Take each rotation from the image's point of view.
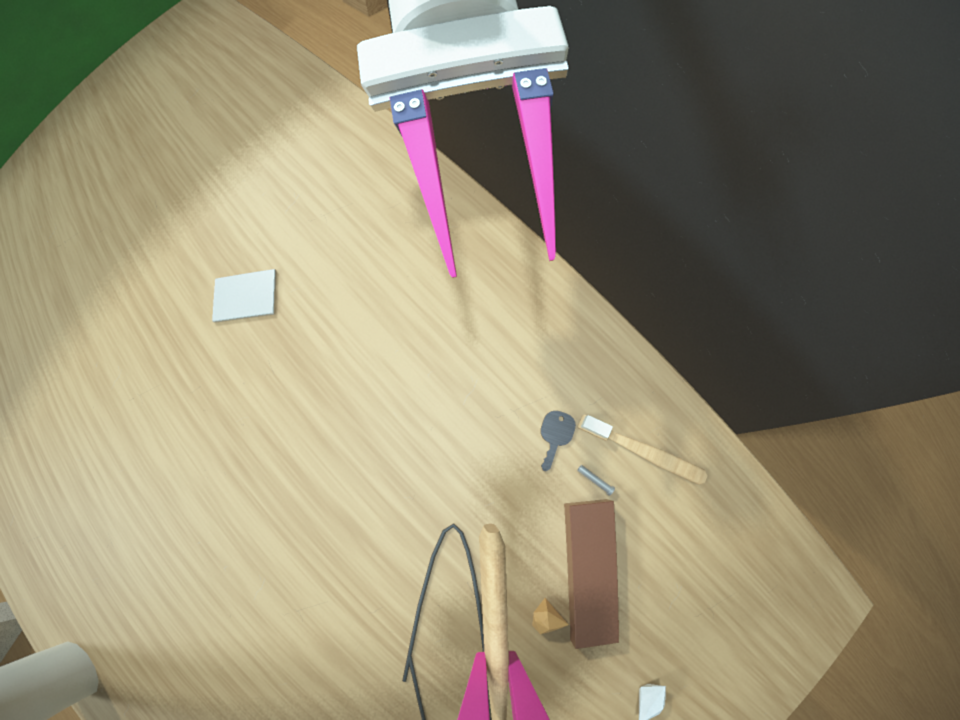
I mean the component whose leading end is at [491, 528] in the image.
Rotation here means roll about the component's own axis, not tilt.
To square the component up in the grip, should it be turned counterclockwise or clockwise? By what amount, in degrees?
11 degrees clockwise

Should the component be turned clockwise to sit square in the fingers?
Yes
